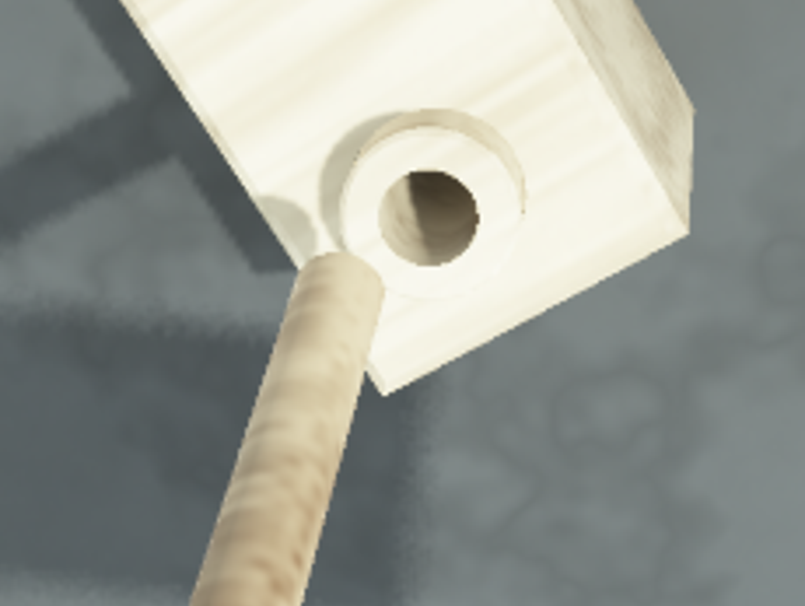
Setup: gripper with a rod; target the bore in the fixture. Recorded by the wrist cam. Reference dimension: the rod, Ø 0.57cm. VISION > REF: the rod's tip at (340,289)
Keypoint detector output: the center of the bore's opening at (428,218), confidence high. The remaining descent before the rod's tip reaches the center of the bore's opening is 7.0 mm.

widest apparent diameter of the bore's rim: 101 px
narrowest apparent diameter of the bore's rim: 96 px
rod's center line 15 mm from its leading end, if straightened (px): (297,387)
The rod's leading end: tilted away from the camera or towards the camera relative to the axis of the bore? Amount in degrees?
13 degrees towards
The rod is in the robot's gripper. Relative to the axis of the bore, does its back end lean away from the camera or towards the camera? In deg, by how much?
13 degrees away
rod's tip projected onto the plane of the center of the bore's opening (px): (357,250)
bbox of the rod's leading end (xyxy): [296, 252, 384, 326]
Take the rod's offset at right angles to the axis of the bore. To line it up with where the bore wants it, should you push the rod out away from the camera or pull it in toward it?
Pull in
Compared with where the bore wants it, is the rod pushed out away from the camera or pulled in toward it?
Pushed out
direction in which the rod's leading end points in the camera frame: [0.24, -0.70, 0.68]
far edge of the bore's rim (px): (409,263)
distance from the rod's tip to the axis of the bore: 5.2 mm
